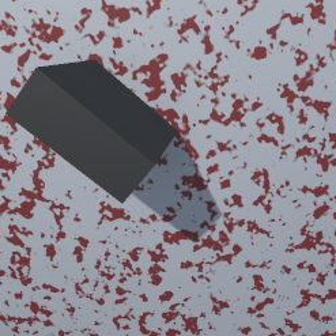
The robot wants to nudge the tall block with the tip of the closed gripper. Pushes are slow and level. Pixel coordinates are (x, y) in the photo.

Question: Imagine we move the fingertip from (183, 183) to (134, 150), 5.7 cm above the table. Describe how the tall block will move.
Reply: It slides along with almost no turn.
